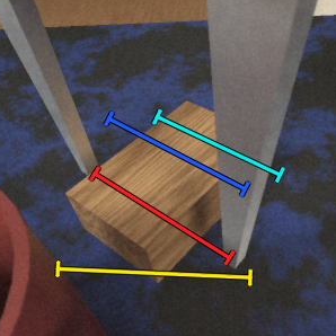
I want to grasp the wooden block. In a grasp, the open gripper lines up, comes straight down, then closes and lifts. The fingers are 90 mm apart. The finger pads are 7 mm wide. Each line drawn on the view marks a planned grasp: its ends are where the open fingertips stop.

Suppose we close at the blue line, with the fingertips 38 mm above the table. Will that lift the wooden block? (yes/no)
no
